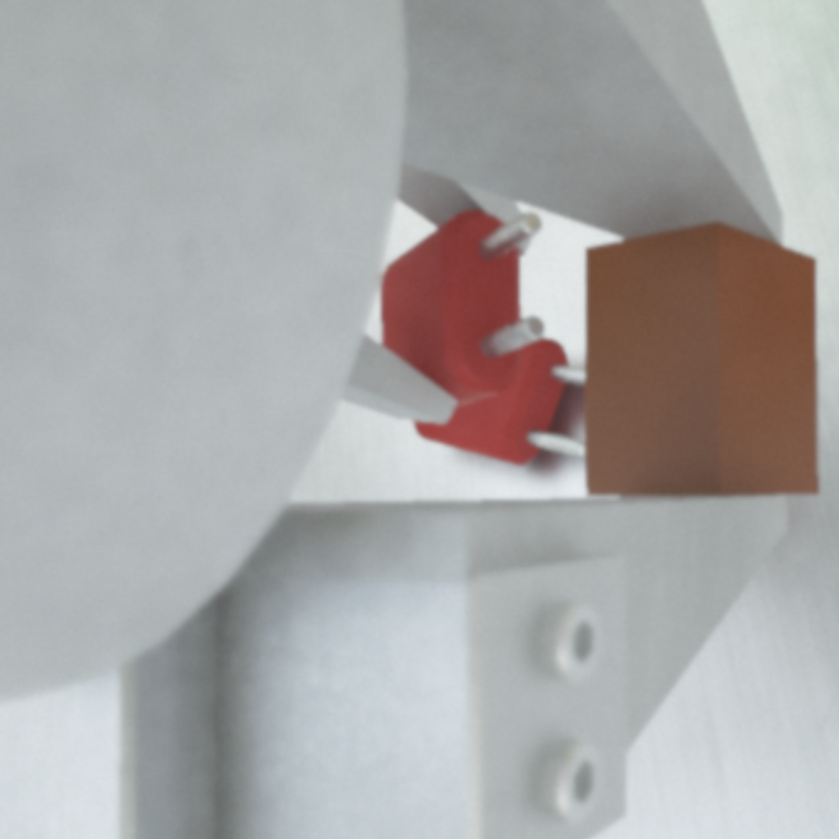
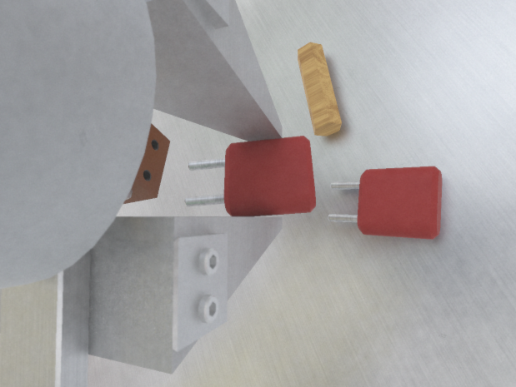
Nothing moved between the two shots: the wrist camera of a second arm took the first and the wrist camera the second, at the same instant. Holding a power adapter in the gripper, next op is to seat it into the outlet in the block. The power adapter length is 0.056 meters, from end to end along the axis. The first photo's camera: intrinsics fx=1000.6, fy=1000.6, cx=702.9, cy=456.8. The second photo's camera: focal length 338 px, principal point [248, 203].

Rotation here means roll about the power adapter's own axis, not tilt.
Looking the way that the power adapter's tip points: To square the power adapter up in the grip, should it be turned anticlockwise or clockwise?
Anticlockwise
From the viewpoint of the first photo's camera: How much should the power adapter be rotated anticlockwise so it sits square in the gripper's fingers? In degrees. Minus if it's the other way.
-25
